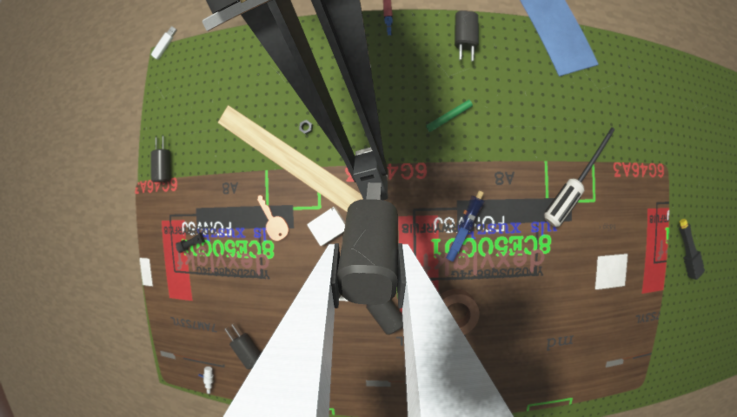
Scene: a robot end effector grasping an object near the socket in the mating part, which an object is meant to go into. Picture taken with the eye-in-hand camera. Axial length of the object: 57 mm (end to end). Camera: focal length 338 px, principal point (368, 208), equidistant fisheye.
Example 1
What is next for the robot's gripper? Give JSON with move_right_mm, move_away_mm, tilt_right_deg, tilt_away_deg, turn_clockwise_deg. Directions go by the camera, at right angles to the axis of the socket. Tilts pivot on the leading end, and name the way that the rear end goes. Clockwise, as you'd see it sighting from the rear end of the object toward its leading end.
{"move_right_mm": -1.9, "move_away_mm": 2.4, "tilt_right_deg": 2, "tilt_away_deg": -2, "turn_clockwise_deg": -18}
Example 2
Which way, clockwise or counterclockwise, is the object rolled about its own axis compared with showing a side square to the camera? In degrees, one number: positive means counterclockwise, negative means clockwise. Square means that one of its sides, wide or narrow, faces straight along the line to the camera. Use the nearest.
3
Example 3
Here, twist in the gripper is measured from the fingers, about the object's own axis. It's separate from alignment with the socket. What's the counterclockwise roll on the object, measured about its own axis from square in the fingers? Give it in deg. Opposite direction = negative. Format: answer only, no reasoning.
0
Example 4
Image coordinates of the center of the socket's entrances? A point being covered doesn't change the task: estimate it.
(370, 187)
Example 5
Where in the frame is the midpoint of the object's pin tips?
(374, 193)
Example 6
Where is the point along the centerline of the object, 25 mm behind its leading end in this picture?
(371, 229)
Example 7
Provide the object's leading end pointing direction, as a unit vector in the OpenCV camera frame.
[0.06, -0.67, 0.74]
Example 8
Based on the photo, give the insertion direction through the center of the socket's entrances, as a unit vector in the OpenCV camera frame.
[0.02, -0.65, 0.76]
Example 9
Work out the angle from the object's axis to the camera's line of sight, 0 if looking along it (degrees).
40
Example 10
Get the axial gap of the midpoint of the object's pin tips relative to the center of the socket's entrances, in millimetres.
8.3
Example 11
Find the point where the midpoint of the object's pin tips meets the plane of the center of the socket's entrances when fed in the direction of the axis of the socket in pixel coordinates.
(374, 183)
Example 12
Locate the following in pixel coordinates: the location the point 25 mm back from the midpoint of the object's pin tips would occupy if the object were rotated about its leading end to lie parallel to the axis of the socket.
(373, 228)
